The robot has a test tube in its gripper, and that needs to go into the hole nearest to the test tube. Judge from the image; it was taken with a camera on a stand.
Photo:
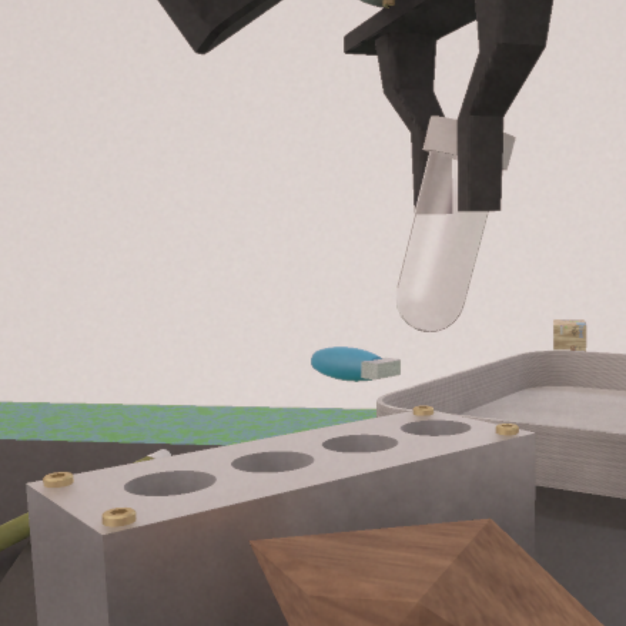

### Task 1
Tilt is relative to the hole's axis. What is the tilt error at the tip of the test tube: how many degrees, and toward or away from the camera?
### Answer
2° away from the camera
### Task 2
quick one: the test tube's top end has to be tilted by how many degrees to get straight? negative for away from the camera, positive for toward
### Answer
-2°
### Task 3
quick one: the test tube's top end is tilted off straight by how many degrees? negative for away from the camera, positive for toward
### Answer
+2°
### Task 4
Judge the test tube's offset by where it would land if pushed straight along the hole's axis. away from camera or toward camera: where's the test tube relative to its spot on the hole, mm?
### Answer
away from camera, 3.4 mm
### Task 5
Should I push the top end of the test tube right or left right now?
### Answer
Left
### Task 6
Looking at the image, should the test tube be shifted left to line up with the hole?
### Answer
No
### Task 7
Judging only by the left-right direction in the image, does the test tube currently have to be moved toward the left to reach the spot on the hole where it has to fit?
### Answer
No
